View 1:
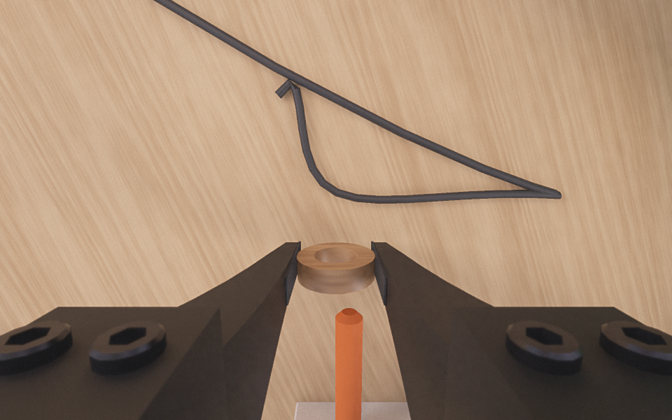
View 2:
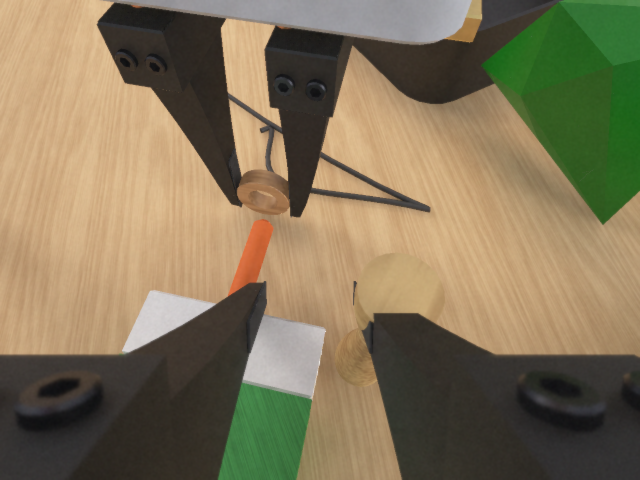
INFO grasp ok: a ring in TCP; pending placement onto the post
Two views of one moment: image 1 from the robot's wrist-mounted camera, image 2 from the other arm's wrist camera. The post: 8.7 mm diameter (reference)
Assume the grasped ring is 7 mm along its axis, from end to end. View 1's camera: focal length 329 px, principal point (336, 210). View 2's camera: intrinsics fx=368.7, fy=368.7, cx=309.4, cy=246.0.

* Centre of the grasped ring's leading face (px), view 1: (336, 276)
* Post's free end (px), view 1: (349, 311)
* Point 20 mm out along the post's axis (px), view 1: (349, 250)
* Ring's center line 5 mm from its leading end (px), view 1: (335, 261)
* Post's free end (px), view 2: (264, 222)
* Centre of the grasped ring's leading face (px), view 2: (262, 200)
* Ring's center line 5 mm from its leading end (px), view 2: (265, 191)
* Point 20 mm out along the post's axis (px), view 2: (277, 185)
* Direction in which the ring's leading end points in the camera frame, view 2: [-0.20, 0.87, -0.46]
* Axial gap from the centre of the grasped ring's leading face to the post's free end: 11.2 mm
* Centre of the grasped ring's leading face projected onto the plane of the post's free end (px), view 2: (255, 221)
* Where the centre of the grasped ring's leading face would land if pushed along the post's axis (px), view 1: (336, 310)

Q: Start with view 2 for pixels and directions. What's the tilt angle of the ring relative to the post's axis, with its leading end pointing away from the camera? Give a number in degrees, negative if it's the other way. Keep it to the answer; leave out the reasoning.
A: 1

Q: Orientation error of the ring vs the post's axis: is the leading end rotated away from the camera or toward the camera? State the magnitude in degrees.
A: Away, 1 degree

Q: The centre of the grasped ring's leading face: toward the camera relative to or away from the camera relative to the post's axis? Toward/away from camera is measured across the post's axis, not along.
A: Away

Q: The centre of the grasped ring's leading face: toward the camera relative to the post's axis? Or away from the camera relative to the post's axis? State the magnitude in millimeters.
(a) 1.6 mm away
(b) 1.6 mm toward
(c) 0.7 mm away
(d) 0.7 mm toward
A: a

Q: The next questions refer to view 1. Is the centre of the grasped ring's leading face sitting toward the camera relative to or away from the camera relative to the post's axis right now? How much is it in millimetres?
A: Away, 0.5 mm
